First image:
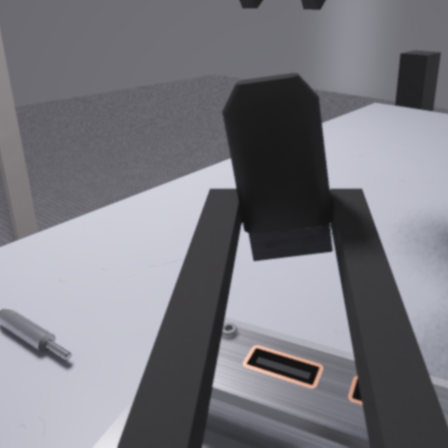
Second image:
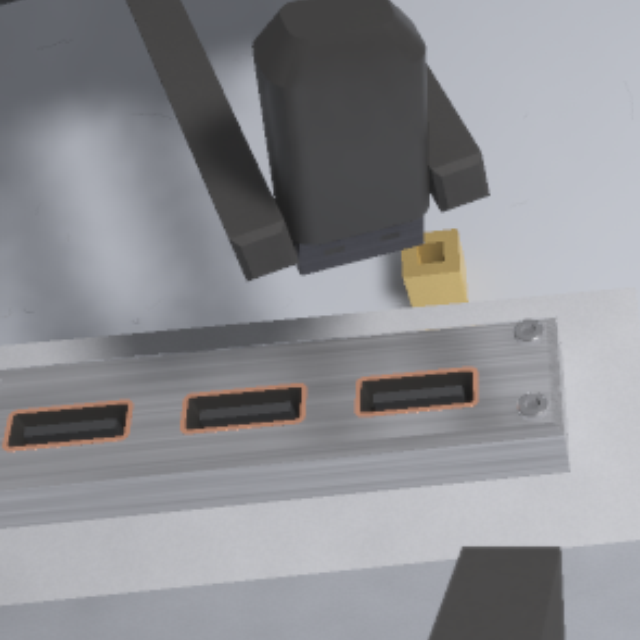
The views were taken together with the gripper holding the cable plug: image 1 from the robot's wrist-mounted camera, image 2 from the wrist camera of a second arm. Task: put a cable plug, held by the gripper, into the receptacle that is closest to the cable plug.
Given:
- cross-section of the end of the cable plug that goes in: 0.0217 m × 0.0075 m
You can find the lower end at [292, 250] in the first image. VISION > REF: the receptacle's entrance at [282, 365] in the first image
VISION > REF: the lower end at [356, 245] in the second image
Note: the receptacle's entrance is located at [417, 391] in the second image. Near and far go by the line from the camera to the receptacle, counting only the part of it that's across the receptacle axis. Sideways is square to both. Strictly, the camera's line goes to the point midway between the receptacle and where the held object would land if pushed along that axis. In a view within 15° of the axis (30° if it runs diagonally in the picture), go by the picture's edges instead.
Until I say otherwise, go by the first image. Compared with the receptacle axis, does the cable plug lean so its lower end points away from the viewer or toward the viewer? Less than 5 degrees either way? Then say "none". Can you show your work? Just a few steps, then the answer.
Lower end at [292, 250]
30 mm back along its center line: [277, 146]
If it were straight, that would be at [295, 146]
The difference has a component of 1.2 px away from the viewer
At about 1.23 px/mm, that's 1.2 / 1.23 = 1.0 mm
Its rear end leans asin(1.0 / 30) = 2° that way, so its lower end points toward the viewer
So: none

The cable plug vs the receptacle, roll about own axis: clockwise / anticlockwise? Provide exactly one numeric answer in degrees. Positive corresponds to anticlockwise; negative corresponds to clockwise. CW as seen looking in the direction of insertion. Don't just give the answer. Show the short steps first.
Across its lower end, its midline runs from [253, 255] to [332, 245]
Matched to the receptacle, that would run from [257, 247] to [330, 253]
So it's rolled about 21° anticlockwise
So: 21

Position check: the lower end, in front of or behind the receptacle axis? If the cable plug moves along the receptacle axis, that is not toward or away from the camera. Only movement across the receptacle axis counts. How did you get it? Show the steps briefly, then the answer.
The first image: lower end at [292, 250], receptacle at [282, 365]
The second image: lower end at [356, 245], receptacle at [417, 391]
Let g be the gap along the axis, d the offset away from the first image's camera, and s the offset to the right in the first image
s ≈ 2.1 mm
In the first image it looks 28.6 mm out along the axis: 0.71 g + 0.71 d - 0.01 s = 28.6
In the second image it looks 26.5 mm out along the axis: 0.61 g - 0.79 d - 0.08 s = 26.5
Solving: g = 41.8 mm, d = -1.5 mm
So: in front

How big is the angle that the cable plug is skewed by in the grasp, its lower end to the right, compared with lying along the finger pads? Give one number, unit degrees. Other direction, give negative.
8

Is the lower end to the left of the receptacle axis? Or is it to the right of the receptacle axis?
right

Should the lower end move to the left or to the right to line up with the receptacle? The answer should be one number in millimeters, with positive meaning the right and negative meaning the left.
-2.1
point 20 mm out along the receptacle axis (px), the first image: [284, 312]
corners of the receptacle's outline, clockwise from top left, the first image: [255, 347], [320, 366], [312, 386], [245, 364]
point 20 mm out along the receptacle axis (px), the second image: [396, 327]
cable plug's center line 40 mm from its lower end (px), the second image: [340, 54]
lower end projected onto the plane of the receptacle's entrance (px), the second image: [404, 390]
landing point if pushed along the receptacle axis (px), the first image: [289, 369]
